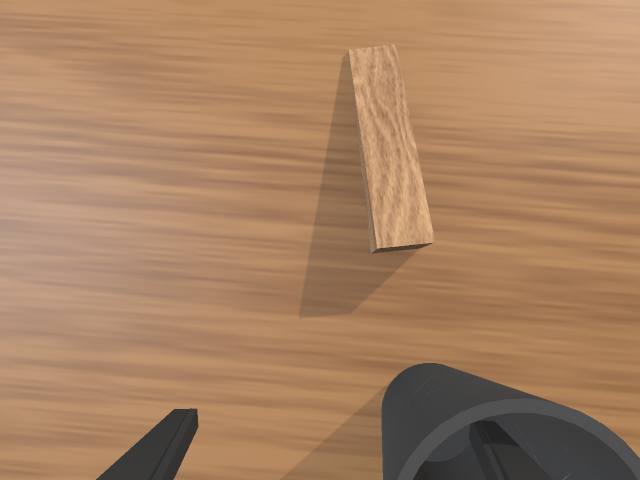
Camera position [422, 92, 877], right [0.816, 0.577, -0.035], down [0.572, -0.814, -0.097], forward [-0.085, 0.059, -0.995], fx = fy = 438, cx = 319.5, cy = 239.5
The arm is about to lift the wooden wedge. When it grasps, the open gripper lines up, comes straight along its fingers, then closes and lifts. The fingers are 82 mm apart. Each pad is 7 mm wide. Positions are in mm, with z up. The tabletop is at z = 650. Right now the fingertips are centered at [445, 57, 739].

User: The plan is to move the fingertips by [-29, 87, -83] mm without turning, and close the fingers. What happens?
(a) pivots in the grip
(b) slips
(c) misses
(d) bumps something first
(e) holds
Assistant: e
